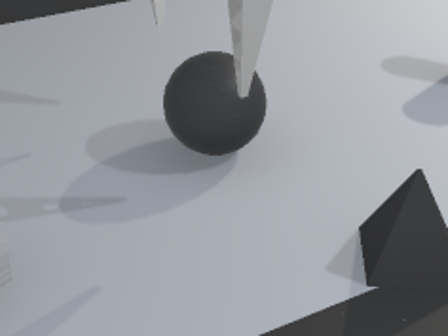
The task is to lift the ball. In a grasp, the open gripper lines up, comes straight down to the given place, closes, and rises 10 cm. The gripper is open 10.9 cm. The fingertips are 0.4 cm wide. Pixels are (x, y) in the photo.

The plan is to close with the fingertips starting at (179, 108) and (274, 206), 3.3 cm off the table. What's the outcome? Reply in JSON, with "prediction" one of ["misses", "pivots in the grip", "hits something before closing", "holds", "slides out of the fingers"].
{"prediction": "hits something before closing"}
